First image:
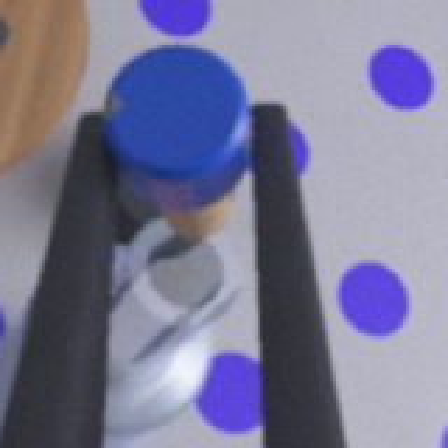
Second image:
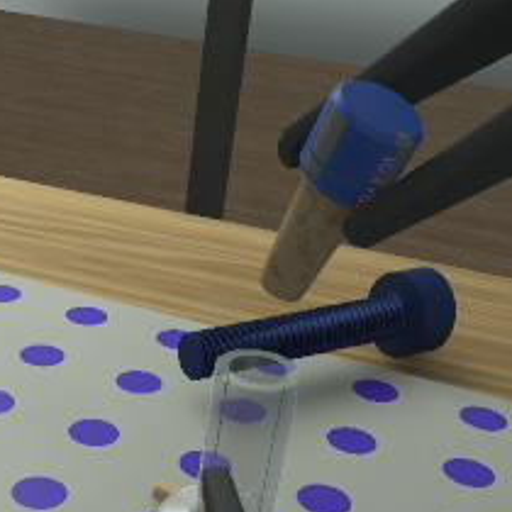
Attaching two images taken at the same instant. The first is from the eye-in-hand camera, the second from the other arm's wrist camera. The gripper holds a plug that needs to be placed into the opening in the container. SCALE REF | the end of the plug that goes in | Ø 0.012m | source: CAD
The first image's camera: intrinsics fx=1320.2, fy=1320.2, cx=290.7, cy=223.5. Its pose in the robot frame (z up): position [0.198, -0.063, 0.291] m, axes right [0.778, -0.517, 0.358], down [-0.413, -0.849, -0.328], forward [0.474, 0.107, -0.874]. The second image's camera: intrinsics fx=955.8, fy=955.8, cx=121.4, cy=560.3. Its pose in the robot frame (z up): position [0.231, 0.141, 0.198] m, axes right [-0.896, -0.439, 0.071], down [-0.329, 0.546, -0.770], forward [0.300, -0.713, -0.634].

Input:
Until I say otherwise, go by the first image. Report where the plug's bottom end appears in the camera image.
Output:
[197, 207]
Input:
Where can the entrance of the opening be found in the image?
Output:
[185, 269]
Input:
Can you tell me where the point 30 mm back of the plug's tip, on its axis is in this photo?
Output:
[180, 132]
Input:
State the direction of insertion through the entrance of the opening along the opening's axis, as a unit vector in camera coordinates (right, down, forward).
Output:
[-0.36, 0.33, 0.87]
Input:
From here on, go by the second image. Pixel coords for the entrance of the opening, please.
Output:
[258, 369]
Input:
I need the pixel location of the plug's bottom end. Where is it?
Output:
[281, 284]
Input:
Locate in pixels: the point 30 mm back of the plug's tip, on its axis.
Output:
[358, 149]
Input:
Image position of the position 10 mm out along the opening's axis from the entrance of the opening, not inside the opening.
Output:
[265, 325]
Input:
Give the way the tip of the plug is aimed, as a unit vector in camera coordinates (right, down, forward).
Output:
[-0.30, 0.53, 0.79]
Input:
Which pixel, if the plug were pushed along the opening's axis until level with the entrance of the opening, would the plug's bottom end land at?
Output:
[263, 381]
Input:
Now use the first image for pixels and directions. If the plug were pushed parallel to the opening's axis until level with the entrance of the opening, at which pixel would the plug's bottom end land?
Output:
[156, 253]
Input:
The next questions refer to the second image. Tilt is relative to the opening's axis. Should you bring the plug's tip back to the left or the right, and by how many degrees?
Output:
The right, 17°
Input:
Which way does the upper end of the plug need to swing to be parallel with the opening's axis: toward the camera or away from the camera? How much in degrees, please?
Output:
Away, 13°
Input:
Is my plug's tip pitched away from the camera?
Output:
Yes.
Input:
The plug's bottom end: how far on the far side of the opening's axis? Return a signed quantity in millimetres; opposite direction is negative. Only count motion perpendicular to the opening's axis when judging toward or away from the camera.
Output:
-5.0
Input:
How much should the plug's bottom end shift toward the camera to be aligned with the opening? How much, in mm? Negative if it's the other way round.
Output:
-5.0
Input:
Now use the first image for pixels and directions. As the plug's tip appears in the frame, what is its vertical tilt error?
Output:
Tip tilted up
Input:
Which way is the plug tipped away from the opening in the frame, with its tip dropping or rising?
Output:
rising
